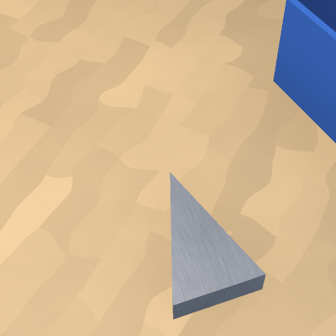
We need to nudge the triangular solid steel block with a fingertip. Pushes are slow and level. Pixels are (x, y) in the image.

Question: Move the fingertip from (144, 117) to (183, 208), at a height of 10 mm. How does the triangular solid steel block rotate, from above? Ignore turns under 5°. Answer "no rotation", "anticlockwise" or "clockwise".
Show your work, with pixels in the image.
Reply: In the image, it goes mostly down.
The center of mass is at (201, 254).
The push's line passes through the center of mass.
Pushing down, through the center of mass, slides it with almost no turn.
Answer: no rotation
